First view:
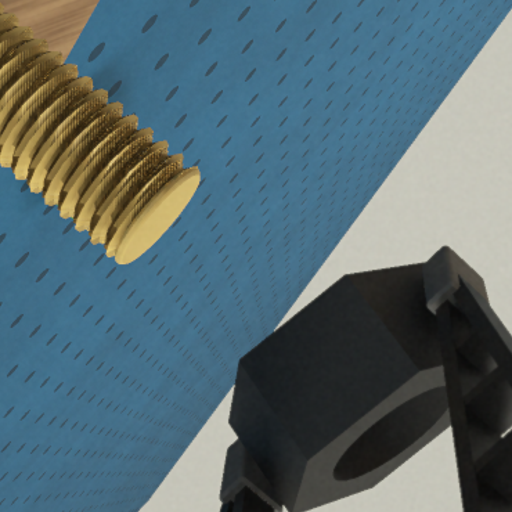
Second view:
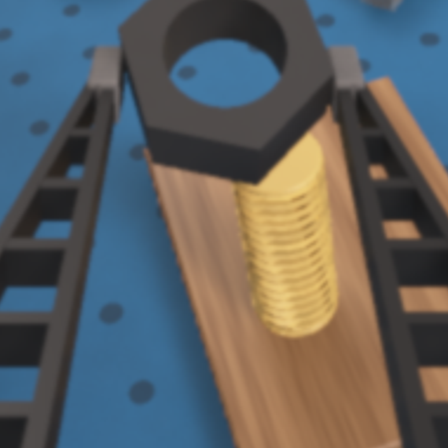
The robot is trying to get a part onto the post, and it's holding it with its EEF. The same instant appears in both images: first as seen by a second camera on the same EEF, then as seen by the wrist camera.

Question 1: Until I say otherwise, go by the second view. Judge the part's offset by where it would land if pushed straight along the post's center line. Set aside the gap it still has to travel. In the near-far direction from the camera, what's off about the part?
It's too near the camera.

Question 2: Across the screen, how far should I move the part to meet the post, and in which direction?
8 mm to the right

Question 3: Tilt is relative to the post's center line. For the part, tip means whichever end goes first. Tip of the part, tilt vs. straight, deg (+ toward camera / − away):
-21.5°

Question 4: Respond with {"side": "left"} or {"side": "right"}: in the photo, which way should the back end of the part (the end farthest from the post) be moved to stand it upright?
{"side": "left"}

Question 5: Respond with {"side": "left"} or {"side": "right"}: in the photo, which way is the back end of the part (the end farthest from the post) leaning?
{"side": "right"}

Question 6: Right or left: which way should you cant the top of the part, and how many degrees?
Left, 4.8 degrees
